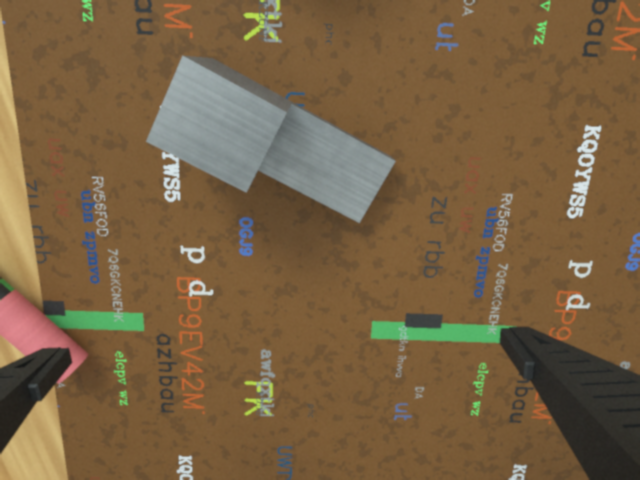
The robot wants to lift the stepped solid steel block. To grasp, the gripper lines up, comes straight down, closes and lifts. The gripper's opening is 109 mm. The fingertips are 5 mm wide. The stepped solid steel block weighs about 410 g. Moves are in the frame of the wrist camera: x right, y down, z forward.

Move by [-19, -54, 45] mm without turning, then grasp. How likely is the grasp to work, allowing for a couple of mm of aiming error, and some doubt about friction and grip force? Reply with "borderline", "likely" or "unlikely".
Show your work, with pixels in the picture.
Open fingertips: [80, 167] and [397, 153]
Their height above the table: 23 mm
Way in: clear.
The fingers overlap it by 22 mm from their tips.
They meet a corner or a slope.
That's too steep for friction to hold.
Answer: unlikely

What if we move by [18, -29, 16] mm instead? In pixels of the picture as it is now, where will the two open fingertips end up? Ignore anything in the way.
[161, 240] and [542, 222]

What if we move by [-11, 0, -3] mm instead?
[22, 357] and [459, 337]

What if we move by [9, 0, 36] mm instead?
[152, 329] and [486, 314]

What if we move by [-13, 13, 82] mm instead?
[137, 342] and [398, 330]

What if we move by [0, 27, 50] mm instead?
[140, 398] and [449, 384]
